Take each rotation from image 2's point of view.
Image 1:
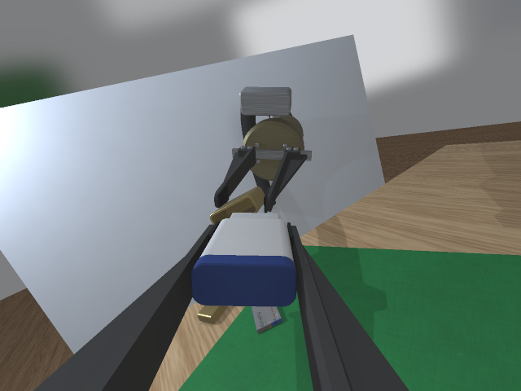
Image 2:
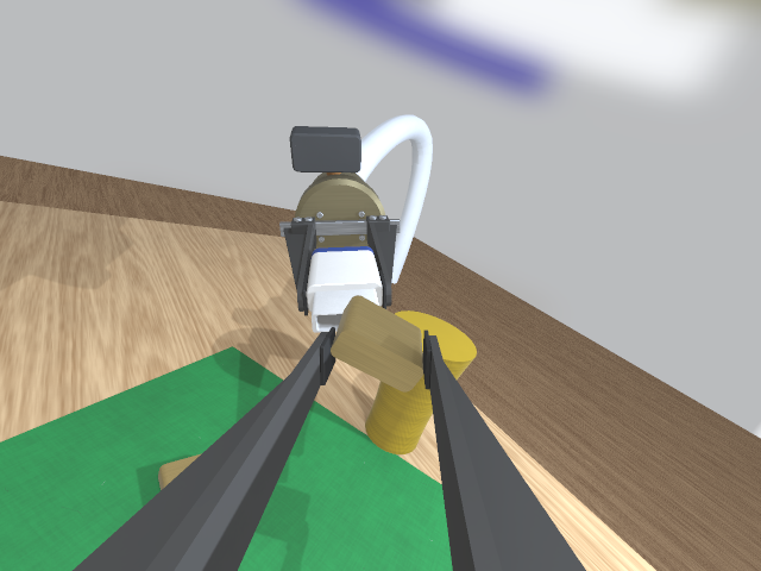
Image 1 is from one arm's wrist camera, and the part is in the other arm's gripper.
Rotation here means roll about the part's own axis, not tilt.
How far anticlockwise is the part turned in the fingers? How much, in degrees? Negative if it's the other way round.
-30.8
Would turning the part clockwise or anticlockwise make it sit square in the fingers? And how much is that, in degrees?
30.8 degrees anticlockwise
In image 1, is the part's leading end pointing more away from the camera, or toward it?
toward
